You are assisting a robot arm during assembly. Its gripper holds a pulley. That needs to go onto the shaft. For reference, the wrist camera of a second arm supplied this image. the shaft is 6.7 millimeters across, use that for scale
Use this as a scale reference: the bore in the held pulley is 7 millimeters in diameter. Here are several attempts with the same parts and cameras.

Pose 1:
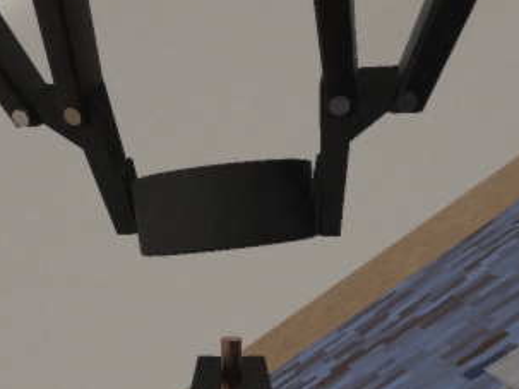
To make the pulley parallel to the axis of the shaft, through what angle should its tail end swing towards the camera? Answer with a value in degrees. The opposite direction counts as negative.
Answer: +1
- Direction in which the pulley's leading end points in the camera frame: [0.11, 0.97, 0.20]

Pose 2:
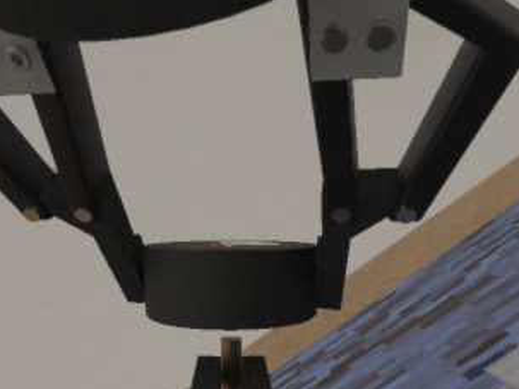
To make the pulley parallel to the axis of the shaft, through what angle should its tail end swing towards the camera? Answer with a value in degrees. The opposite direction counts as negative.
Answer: 0
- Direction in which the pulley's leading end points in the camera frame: [0.00, 0.97, 0.22]

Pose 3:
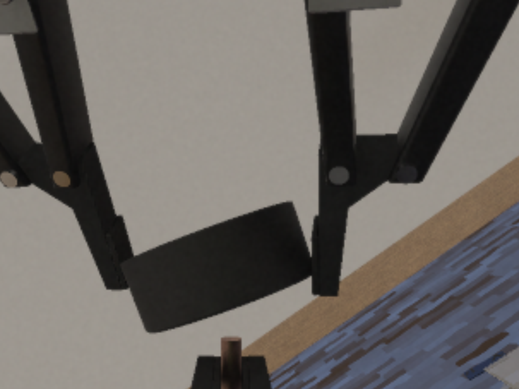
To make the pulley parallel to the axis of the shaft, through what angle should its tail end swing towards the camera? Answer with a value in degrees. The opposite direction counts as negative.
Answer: +5
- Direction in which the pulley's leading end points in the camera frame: [0.34, 0.93, 0.14]

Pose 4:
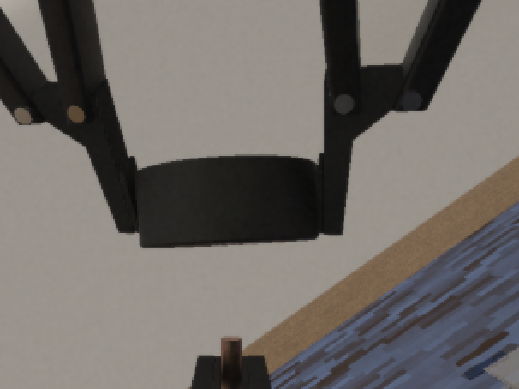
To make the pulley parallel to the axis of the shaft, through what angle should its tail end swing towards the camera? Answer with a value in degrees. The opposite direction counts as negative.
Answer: +4
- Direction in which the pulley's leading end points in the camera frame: [0.05, 0.99, 0.16]

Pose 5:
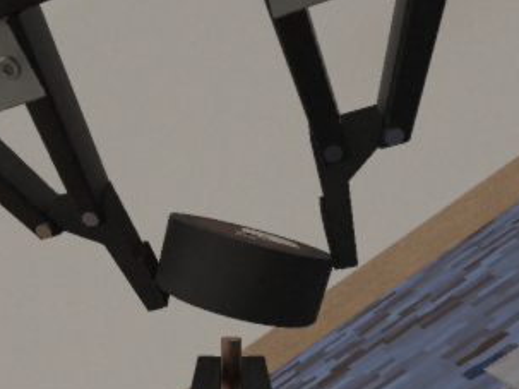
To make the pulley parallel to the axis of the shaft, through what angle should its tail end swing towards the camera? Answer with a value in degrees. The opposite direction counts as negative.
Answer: -3
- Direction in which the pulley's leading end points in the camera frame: [-0.25, 0.93, 0.27]

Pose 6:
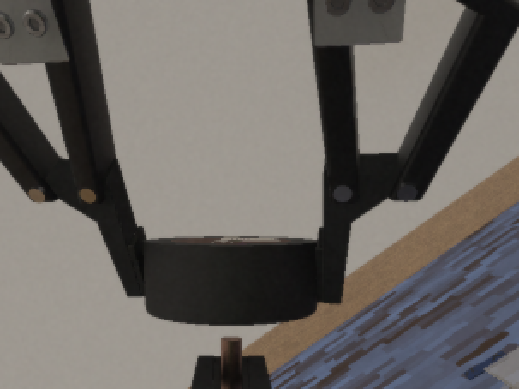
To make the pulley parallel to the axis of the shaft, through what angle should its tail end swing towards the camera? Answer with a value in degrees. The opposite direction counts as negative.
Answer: 0
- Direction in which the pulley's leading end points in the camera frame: [0.00, 0.97, 0.22]

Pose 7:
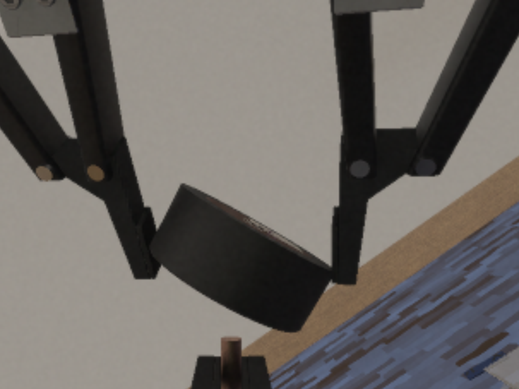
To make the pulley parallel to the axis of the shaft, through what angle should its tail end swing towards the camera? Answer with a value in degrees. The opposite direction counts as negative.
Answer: -4
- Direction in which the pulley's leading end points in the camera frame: [-0.48, 0.84, 0.25]

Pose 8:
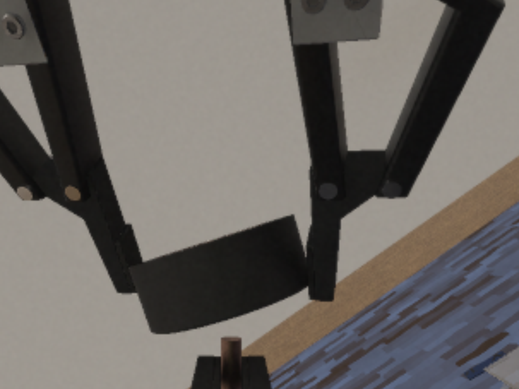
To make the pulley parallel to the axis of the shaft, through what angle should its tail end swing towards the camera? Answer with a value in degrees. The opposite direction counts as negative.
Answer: +2
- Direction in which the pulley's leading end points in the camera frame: [0.30, 0.93, 0.19]
